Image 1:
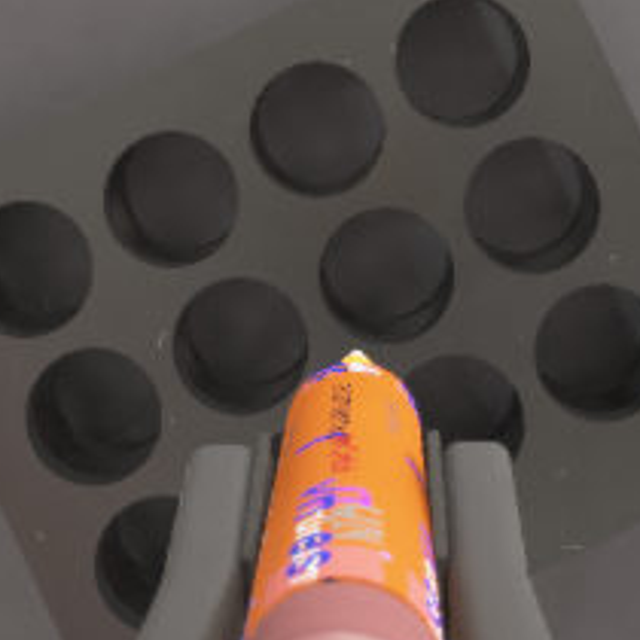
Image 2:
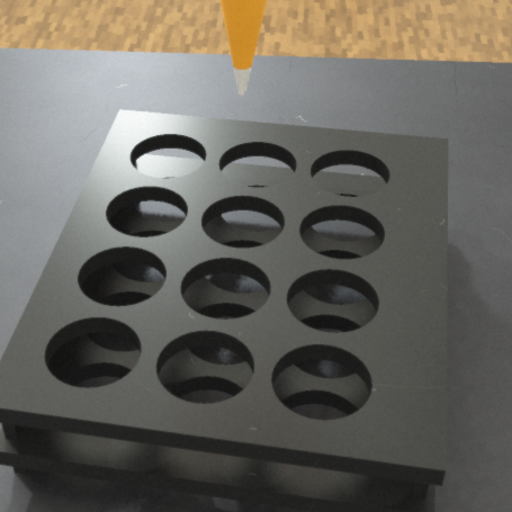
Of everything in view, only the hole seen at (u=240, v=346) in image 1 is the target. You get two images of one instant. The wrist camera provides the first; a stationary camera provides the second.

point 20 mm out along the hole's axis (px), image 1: (227, 379)
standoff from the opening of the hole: 41.1 mm
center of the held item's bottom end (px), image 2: (241, 93)
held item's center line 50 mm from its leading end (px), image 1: (349, 499)
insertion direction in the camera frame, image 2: [0.02, 0.74, 0.67]
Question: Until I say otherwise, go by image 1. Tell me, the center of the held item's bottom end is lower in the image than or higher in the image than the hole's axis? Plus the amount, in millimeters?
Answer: higher, 8.5 mm
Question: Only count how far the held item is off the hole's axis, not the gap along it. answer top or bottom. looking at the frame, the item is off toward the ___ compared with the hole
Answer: top
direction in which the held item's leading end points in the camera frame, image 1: [0.01, 0.02, 1.00]
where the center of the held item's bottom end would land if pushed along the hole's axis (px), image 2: (241, 233)
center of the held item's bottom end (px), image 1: (356, 356)
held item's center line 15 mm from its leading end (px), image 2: (243, 33)
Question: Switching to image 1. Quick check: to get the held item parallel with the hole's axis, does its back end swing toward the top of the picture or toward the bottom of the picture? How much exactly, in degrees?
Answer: up, 1 deg
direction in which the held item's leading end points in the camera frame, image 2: [0.01, 0.74, 0.68]
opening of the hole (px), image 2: (225, 287)
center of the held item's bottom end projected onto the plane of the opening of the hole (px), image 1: (358, 292)
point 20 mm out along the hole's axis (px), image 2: (224, 222)
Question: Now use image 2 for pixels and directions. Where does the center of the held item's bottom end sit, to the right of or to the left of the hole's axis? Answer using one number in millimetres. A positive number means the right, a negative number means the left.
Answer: 3.9
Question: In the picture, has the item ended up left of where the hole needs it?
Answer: No
